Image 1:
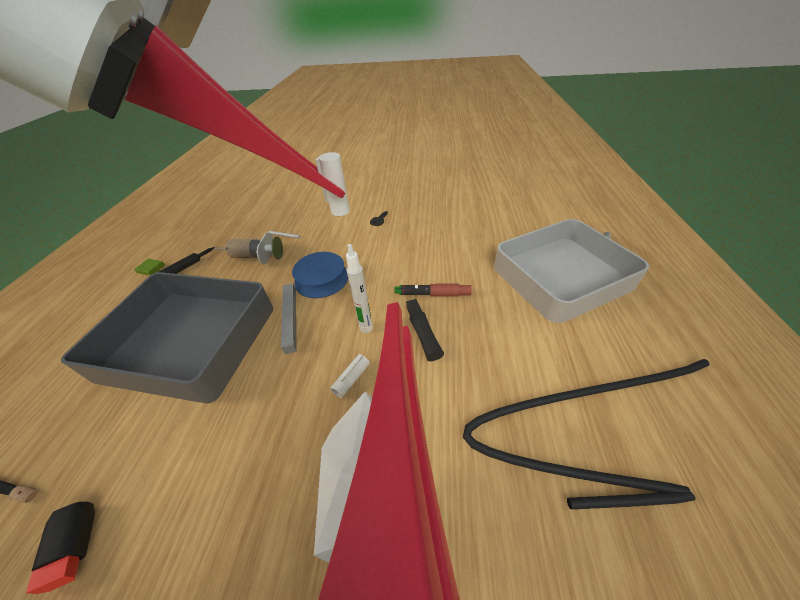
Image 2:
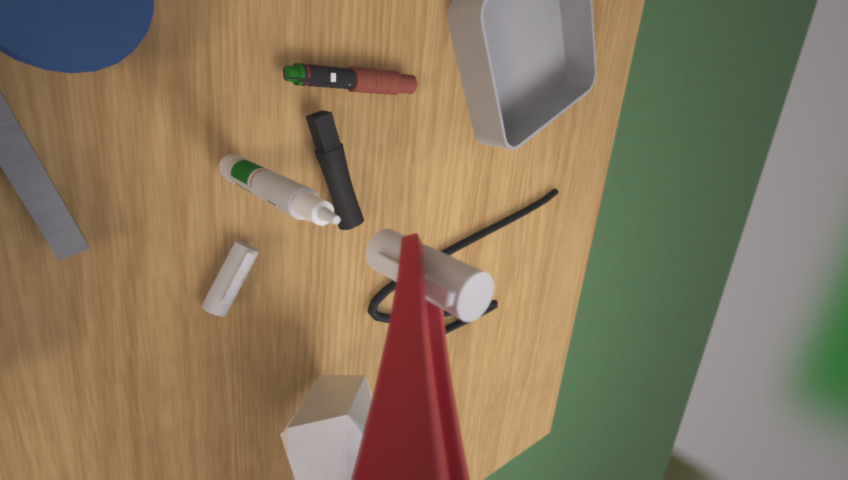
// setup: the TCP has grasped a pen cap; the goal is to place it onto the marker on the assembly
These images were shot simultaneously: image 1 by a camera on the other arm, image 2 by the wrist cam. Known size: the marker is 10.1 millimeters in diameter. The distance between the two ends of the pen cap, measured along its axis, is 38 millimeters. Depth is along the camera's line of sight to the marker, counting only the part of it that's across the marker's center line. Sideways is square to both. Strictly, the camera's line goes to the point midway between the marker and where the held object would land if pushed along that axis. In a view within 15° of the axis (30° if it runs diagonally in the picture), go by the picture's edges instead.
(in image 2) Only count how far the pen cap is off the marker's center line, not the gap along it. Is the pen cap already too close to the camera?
Yes

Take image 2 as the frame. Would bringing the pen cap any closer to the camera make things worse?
Yes

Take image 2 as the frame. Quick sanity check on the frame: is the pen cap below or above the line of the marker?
Below

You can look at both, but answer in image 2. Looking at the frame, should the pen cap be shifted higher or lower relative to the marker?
Higher

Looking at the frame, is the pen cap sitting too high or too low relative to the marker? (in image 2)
Too low
